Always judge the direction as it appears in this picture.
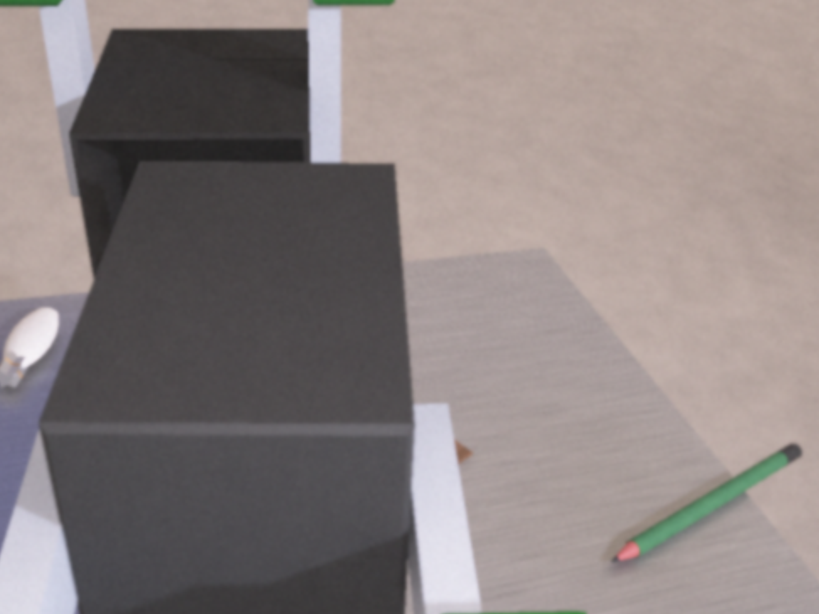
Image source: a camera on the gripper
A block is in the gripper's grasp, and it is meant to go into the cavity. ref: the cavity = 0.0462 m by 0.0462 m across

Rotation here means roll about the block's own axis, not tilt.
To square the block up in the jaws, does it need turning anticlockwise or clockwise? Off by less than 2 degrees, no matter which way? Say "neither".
neither
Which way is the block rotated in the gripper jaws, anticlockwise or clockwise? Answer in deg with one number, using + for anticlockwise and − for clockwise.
0
